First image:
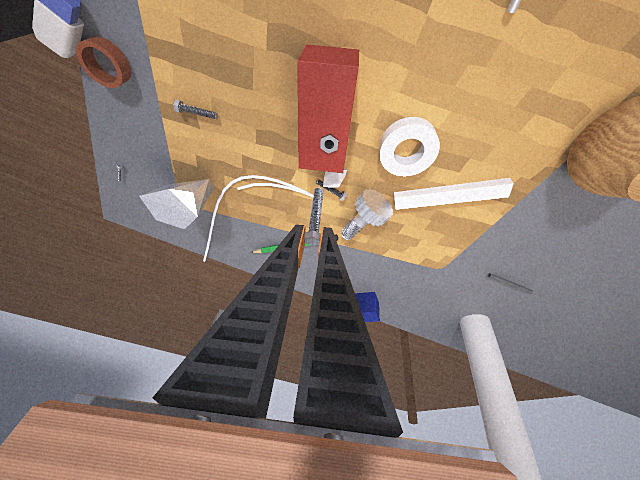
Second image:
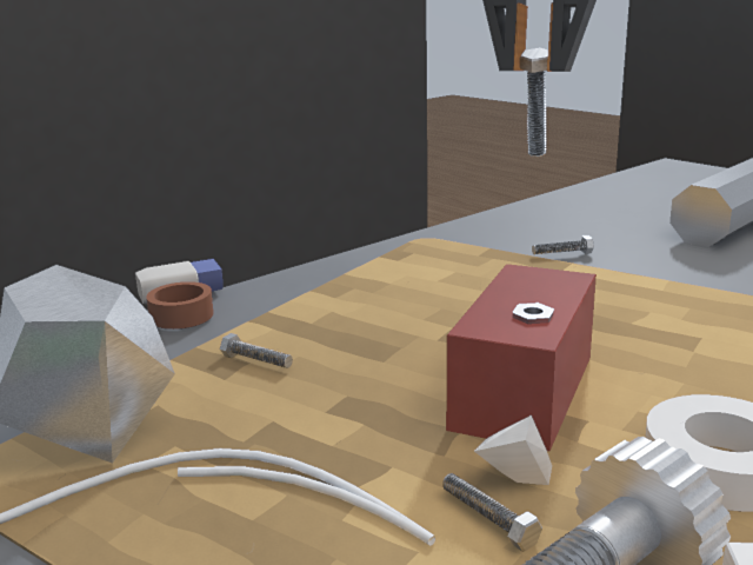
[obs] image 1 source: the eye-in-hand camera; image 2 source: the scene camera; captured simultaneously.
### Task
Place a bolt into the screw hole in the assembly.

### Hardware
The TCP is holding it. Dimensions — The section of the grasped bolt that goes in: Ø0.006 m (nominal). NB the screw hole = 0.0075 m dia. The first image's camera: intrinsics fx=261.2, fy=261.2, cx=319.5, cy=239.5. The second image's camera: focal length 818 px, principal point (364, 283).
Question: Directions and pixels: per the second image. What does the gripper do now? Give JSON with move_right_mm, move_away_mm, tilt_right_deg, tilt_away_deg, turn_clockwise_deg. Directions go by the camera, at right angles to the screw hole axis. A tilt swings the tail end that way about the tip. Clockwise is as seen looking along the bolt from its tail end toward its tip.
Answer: {"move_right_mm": 1.1, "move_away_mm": -1.6, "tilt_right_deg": 3, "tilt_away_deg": 15, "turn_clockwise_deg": 0}
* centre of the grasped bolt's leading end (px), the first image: (319, 190)
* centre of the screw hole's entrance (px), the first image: (329, 144)
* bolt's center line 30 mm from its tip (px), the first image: (313, 233)
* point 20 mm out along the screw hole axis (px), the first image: (326, 158)
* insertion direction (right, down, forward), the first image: [0.11, -0.75, 0.65]
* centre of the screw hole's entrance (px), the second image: (533, 310)
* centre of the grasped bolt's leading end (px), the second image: (536, 153)
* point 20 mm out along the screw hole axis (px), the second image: (535, 258)
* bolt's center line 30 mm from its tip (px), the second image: (536, 69)
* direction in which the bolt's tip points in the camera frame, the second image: [0.13, 0.81, 0.58]
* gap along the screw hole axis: 57.7 mm
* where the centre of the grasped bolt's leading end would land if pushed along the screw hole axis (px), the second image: (530, 308)
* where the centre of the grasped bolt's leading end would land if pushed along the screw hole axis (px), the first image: (327, 142)
